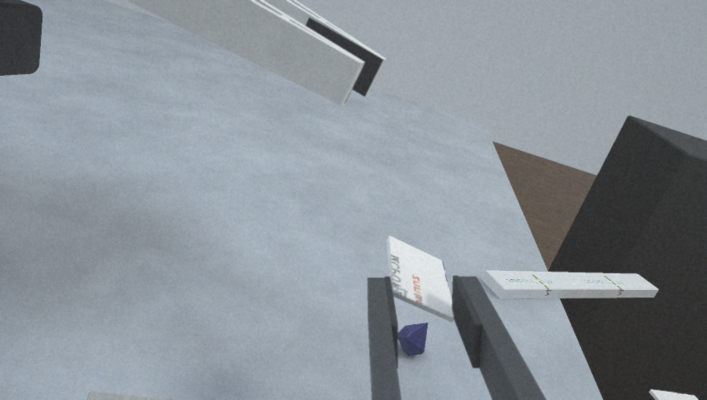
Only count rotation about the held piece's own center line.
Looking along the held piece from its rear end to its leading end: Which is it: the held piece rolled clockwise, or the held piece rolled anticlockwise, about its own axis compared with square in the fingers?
clockwise
